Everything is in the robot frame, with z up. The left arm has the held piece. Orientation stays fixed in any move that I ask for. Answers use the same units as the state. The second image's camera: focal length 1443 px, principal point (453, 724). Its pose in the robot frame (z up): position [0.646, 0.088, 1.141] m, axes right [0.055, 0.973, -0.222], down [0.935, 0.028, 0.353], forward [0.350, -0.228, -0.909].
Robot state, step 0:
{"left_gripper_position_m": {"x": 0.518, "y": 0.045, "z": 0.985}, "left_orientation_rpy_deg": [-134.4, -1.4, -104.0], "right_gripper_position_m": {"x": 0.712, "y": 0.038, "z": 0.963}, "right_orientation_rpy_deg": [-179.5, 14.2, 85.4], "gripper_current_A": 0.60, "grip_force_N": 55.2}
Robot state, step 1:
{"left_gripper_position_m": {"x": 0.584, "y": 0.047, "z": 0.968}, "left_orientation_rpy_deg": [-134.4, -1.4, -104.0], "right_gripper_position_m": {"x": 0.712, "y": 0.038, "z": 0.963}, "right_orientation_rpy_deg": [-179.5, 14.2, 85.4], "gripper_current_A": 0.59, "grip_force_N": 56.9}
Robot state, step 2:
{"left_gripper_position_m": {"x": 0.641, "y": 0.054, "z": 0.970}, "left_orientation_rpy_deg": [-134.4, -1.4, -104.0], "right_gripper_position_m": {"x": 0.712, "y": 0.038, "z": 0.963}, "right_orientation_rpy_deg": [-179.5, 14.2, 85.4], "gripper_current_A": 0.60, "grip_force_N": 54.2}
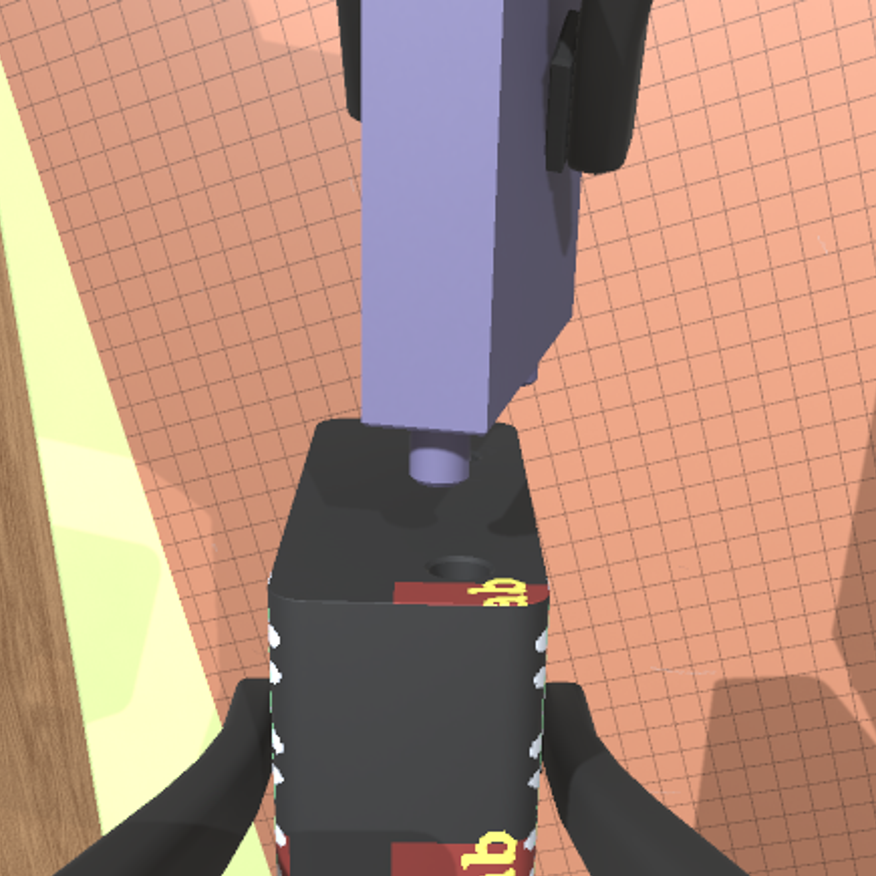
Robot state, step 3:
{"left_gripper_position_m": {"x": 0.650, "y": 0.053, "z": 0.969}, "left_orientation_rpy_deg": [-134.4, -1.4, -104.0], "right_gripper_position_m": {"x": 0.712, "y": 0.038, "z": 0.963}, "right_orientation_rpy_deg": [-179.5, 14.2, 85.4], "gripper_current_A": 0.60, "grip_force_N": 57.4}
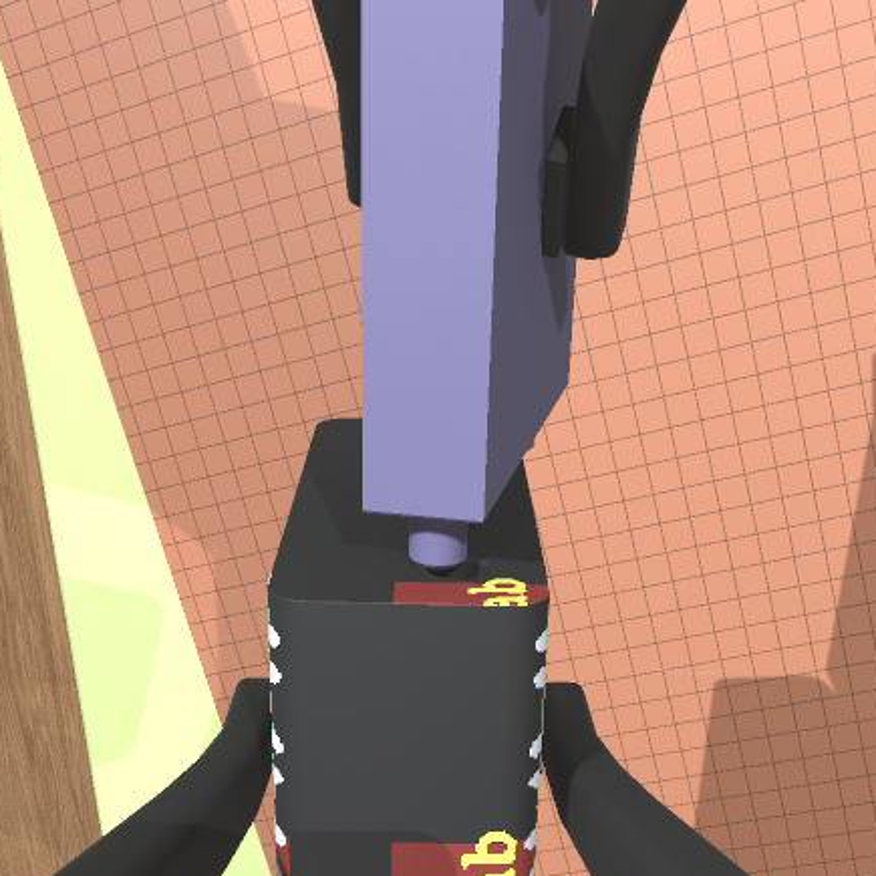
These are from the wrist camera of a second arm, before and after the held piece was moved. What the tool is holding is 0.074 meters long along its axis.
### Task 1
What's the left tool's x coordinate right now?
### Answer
0.650

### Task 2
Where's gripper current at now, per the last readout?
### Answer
0.60 A

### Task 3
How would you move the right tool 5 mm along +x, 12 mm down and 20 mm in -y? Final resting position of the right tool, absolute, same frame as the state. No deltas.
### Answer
{"x": 0.717, "y": 0.018, "z": 0.951}

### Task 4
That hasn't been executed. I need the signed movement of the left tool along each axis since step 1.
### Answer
{"x": 0.066, "y": 0.006, "z": 0.001}

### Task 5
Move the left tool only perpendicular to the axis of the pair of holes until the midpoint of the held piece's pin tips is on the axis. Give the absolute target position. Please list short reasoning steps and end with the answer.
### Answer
Now at {"x": 0.650, "y": 0.053, "z": 0.969}
Move by {"x": 0.000, "y": -0.002, "z": 0.002}
x: 0.650 + 0.000 = 0.650
y: 0.053 - 0.002 = 0.051
z: 0.969 + 0.002 = 0.971
Answer: {"x": 0.650, "y": 0.051, "z": 0.971}
